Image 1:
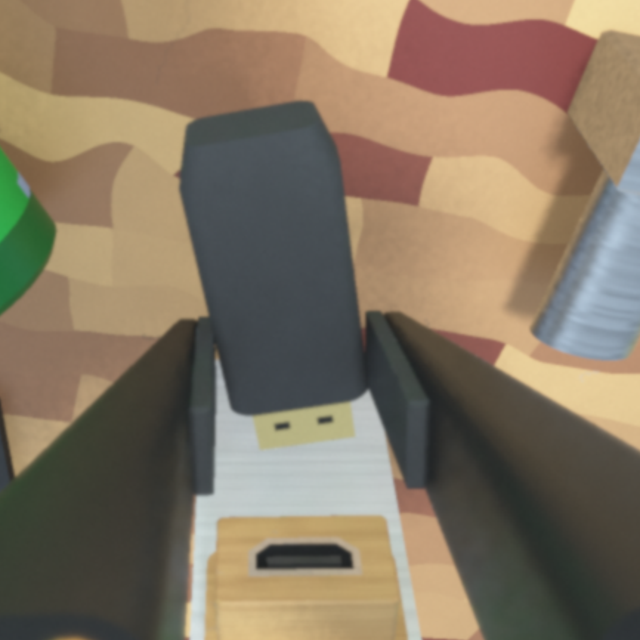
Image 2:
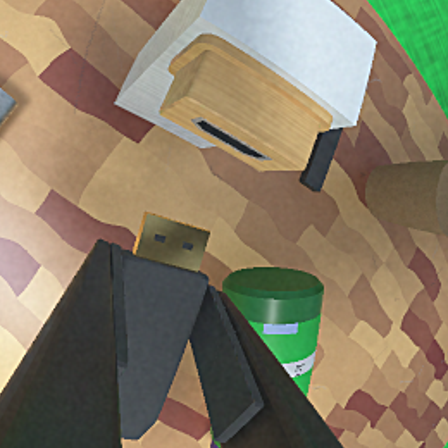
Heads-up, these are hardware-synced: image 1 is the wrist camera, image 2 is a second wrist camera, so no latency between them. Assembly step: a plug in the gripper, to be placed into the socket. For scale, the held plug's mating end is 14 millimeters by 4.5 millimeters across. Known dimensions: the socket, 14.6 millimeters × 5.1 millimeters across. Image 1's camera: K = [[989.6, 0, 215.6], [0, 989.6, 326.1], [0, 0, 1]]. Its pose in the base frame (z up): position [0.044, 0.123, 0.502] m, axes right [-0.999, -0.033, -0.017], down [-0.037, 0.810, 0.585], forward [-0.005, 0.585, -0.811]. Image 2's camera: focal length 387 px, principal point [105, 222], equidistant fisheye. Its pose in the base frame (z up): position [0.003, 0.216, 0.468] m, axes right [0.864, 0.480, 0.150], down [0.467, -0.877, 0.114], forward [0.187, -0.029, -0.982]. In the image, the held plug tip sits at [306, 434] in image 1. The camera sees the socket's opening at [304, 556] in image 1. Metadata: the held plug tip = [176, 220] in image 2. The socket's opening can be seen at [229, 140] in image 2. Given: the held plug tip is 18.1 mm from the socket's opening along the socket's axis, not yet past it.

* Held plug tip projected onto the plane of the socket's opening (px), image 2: [211, 141]
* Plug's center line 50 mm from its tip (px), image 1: [250, 123]
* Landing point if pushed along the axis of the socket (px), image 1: [304, 520]
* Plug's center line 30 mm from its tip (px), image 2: [133, 353]

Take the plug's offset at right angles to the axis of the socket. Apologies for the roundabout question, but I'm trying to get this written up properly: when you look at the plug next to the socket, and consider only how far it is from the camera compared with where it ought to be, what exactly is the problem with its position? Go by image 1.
It's too far from the camera

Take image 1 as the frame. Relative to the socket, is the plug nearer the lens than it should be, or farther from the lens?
Farther

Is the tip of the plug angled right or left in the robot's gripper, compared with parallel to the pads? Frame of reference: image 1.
Right
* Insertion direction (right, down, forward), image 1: [0.04, 0.81, 0.58]
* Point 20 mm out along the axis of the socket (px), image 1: [305, 459]
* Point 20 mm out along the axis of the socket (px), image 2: [187, 235]

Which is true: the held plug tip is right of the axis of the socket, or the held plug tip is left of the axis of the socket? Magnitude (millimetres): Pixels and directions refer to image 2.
Left, 3.2 mm
